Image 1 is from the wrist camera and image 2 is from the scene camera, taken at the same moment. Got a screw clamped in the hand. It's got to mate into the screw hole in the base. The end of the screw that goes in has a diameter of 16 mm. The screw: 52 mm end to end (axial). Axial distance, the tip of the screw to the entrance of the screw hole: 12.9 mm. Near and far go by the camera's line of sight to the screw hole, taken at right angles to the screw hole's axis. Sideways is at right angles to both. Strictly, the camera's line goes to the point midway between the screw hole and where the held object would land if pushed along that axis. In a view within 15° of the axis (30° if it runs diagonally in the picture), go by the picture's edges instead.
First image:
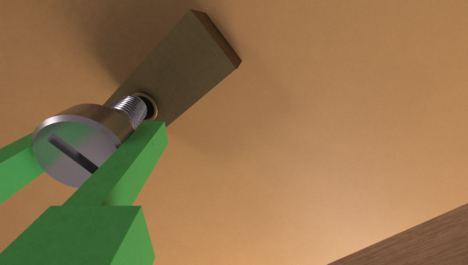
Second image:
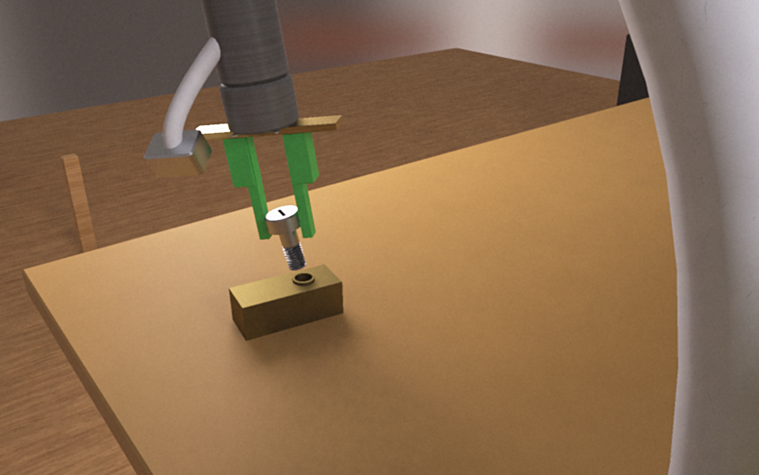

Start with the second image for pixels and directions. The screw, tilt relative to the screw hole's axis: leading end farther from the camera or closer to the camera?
closer
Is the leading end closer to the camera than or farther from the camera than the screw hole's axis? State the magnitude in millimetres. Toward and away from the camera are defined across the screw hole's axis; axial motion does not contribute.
closer, 3.6 mm
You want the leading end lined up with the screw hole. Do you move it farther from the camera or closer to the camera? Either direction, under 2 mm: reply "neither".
farther
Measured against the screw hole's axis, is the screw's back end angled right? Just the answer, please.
no
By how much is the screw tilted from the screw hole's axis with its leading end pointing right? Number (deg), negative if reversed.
12
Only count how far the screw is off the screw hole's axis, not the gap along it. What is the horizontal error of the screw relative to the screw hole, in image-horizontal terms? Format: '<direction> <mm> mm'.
left 4.2 mm
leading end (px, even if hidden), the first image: (133, 108)
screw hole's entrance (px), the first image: (142, 108)
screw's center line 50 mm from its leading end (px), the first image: (82, 154)
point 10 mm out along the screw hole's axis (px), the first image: (133, 113)
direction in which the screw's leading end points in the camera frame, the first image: [-0.08, -0.43, 0.90]
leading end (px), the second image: (297, 266)
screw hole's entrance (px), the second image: (303, 277)
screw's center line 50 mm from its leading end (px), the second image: (282, 215)
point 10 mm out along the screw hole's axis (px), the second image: (302, 267)
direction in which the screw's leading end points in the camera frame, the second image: [0.22, 0.89, 0.40]
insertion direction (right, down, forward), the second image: [0.01, 0.90, 0.43]
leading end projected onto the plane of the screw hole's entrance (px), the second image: (298, 279)
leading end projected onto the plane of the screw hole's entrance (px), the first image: (144, 101)
